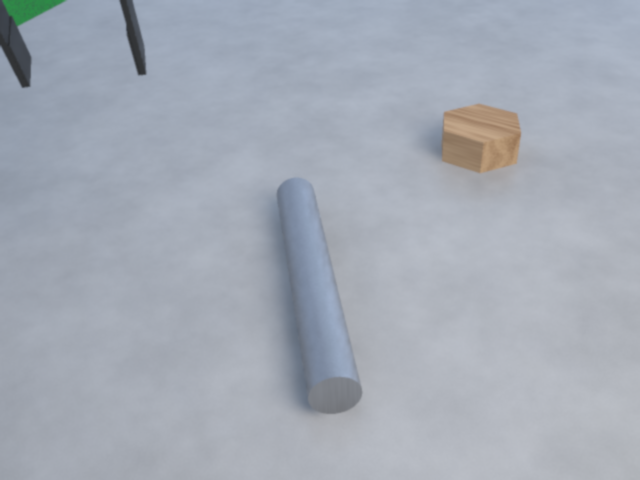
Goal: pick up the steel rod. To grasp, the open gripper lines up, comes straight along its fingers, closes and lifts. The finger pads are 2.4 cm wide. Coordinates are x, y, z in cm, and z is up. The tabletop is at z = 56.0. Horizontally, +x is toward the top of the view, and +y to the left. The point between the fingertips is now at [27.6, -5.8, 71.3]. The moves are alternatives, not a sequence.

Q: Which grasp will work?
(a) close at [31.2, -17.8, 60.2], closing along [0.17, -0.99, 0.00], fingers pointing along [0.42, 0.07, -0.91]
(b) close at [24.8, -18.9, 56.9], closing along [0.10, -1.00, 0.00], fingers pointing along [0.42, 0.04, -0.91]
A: (b)

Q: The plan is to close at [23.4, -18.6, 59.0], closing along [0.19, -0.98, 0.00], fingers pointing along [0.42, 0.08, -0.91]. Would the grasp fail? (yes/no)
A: yes

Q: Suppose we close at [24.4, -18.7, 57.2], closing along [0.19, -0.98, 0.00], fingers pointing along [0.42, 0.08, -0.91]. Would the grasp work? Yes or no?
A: Yes
